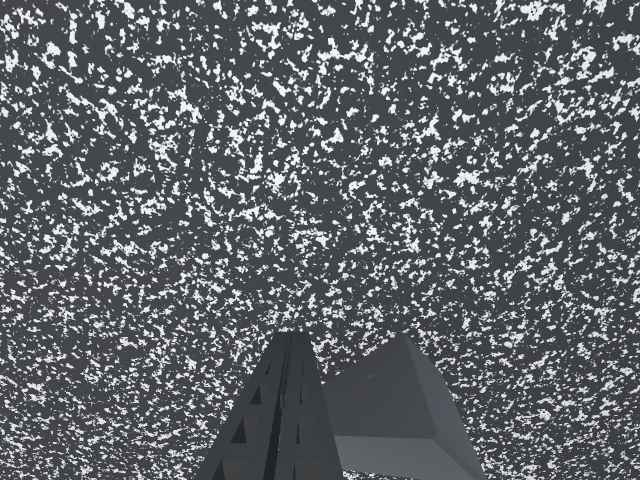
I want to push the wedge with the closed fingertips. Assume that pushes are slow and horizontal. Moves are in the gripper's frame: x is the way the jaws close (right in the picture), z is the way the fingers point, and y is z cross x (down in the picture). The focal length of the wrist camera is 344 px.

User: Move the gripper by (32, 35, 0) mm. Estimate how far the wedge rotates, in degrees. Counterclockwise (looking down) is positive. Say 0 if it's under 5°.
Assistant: -25
